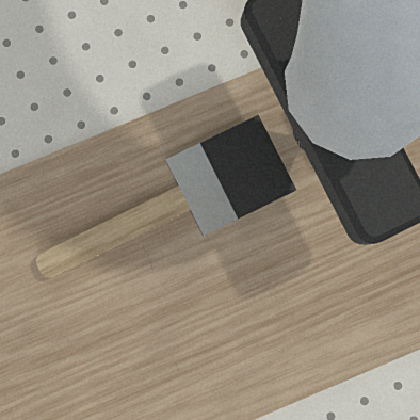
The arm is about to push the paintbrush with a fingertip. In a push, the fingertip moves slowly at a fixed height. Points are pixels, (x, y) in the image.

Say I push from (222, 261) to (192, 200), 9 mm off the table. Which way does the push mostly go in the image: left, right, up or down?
up

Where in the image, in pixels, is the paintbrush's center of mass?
(188, 196)

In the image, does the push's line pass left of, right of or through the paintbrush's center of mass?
Through it

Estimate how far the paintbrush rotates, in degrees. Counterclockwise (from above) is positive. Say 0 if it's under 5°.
0
